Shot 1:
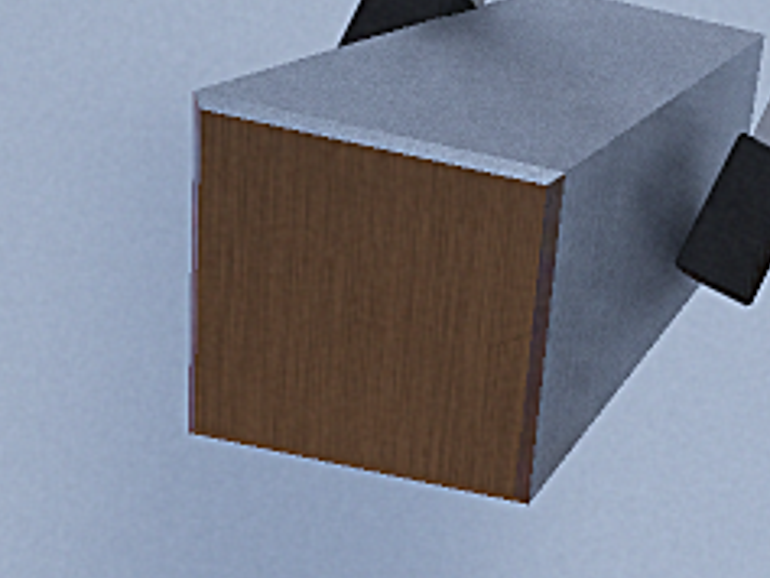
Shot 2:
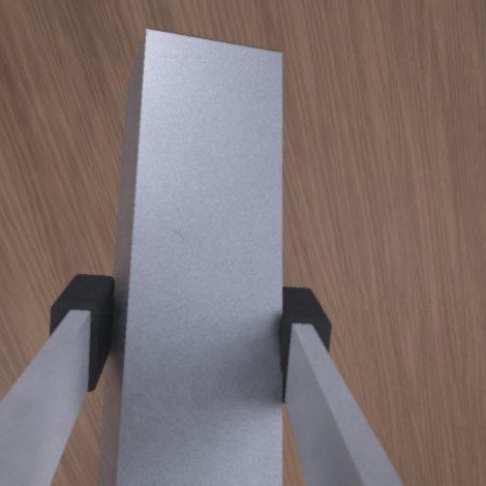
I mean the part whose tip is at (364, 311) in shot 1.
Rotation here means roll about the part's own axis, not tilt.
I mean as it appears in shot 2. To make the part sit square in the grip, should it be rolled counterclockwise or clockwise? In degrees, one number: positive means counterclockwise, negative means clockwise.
15
